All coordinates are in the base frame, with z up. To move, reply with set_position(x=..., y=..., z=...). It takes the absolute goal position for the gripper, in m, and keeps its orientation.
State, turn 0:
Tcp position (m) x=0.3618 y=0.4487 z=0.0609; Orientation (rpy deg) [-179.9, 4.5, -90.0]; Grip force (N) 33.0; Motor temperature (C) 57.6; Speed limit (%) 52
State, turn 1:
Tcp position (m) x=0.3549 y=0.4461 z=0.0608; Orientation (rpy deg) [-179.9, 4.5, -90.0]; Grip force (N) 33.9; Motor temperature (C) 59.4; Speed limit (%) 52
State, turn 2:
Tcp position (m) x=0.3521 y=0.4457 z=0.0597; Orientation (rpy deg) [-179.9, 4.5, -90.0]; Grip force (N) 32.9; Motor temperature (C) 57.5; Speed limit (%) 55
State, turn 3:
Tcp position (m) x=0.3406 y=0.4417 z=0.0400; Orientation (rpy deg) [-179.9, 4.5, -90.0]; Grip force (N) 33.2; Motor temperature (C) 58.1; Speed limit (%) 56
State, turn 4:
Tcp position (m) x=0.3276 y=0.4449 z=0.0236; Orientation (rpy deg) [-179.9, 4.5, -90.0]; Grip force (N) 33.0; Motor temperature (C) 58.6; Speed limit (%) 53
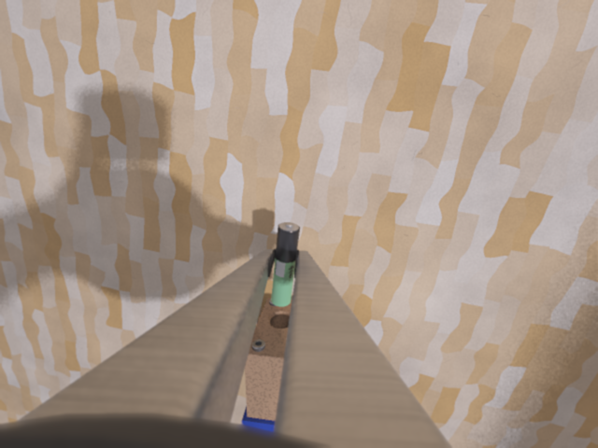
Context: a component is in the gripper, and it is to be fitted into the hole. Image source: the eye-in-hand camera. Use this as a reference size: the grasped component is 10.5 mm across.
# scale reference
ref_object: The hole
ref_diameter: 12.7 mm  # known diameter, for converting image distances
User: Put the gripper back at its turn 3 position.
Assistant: set_position(x=0.3406, y=0.4417, z=0.0400)
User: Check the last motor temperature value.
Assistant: 58.6 C
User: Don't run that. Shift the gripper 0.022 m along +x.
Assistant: set_position(x=0.3496, y=0.4449, z=0.0236)
